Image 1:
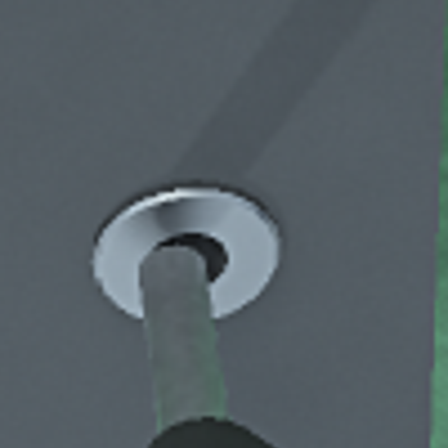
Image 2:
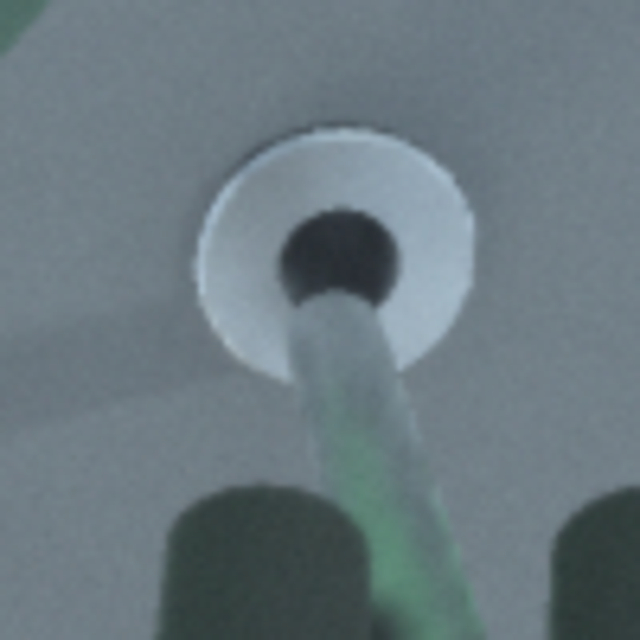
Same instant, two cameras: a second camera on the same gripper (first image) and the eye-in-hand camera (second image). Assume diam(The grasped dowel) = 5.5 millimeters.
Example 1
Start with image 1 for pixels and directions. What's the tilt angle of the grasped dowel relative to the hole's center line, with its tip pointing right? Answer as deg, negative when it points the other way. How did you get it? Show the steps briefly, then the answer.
Tip at [171, 269]
10 mm back along its center line: [185, 362]
If it were straight, that would be at [184, 362]
The difference has a component of 0.4 px right
At about 13.0 px/mm, that's 0.4 / 13.0 = 0.0 mm
Its tail end leans asin(0.0 / 10) = 0° that way
So: 0
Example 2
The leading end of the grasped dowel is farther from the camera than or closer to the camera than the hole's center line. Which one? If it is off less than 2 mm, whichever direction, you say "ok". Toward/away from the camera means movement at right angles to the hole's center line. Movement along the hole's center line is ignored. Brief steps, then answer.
Image 1: tip at [171, 269], hole at [187, 262]
Image 2: tip at [333, 338], hole at [339, 266]
Let g be the gap along the axis, d the offset away from image 1's camera, and s the offset to the right in image 1
s ≈ -1.4 mm
In image 1 it looks 0.4 mm out along the axis: 0.72 g + 0.7 d = 0.4
In image 2 it looks 3.6 mm out along the axis: 0.42 g - 0.49 d - 0.77 s = 3.6
Solving: g = 3.0 mm, d = -2.5 mm
So: closer
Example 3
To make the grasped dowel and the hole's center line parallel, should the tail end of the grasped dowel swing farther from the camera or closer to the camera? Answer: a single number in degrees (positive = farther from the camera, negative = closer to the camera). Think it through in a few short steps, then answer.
Tip at [171, 269]
10 mm back along its center line: [185, 362]
If it were straight, that would be at [184, 362]
The difference has a component of 0.2 px farther from the camera
At about 8.61 px/mm, that's 0.2 / 8.61 = 0.0 mm
Its tail end leans asin(0.0 / 10) = 0° that way
So: 0
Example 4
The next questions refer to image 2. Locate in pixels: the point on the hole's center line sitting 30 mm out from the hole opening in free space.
[424, 535]
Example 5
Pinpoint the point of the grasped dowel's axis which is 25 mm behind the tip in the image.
[401, 568]
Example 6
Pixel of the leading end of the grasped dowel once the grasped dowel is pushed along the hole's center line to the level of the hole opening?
[326, 314]
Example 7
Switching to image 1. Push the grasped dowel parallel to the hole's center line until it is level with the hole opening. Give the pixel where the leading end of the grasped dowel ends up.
[167, 242]
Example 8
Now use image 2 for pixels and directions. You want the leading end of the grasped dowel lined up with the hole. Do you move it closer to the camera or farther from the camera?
closer
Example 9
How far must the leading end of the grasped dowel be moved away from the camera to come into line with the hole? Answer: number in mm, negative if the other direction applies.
-2.6
